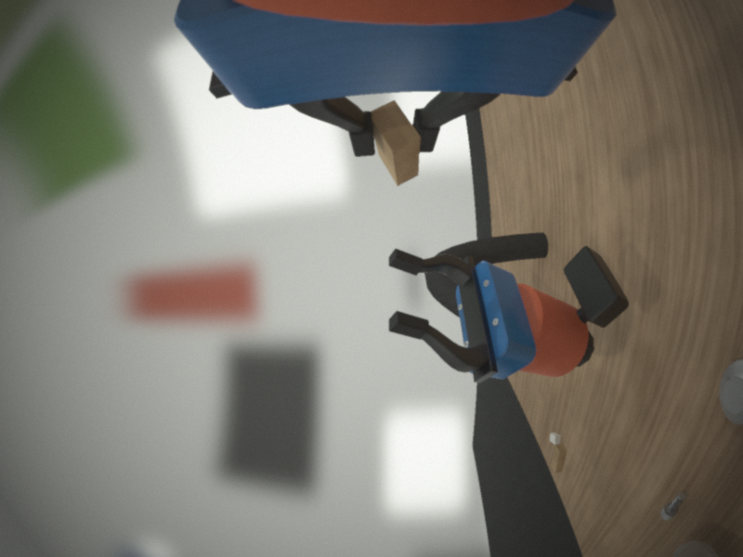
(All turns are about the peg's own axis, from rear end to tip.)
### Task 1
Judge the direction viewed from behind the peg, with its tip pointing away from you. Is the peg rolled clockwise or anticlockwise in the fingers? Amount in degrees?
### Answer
anticlockwise, 24°
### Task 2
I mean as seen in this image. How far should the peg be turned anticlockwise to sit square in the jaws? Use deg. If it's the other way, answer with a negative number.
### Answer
-24
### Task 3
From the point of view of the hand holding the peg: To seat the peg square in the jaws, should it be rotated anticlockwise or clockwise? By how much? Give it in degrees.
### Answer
clockwise, 24°
